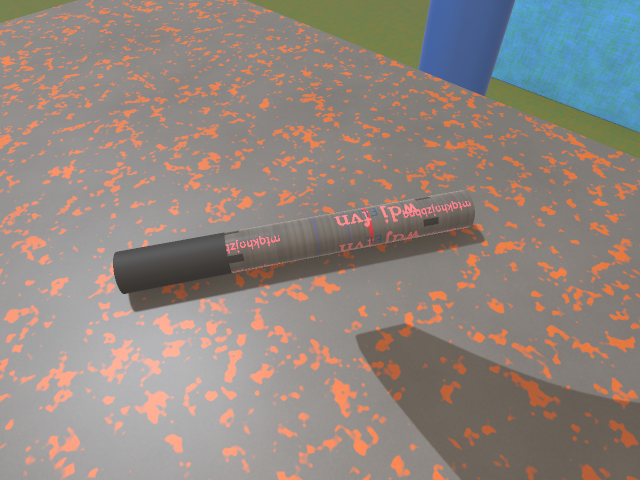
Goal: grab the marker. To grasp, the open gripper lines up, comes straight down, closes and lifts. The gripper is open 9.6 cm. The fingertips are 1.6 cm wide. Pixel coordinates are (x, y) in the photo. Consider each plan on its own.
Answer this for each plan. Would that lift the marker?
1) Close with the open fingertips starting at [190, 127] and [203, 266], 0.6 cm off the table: No.
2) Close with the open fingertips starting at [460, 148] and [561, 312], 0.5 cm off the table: No.
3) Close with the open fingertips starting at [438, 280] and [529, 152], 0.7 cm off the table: No.
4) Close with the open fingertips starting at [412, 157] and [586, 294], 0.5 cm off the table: No.
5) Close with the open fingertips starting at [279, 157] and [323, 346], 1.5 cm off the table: No.
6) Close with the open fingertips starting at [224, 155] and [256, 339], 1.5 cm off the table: No.
